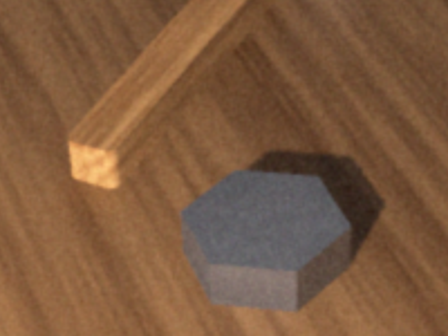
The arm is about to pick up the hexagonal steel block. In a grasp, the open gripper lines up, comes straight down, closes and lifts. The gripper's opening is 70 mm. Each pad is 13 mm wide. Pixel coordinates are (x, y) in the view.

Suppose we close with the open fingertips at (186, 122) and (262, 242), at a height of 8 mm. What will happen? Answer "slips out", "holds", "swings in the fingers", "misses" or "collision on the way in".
collision on the way in
